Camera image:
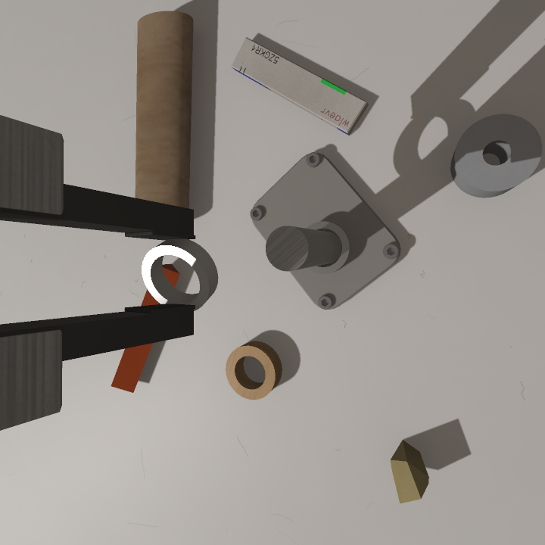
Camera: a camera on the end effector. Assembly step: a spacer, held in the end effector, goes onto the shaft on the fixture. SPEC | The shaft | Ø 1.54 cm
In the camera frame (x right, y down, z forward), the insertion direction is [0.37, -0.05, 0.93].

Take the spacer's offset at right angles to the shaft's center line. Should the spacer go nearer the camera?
Yes
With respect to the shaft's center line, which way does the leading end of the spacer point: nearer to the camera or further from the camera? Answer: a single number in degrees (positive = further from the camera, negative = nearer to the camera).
1
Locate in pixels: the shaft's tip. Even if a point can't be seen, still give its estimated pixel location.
[286, 248]
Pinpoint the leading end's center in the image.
[185, 270]
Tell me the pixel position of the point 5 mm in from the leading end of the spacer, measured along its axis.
[178, 277]
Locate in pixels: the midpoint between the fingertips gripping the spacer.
[182, 272]
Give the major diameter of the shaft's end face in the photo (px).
46
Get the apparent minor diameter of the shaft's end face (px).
43
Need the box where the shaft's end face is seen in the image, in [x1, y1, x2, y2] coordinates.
[265, 225, 308, 271]
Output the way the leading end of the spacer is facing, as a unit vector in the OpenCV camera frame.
[0.30, -0.42, 0.86]
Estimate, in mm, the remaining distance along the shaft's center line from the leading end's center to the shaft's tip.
12.1 mm
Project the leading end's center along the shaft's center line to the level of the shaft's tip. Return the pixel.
[204, 268]
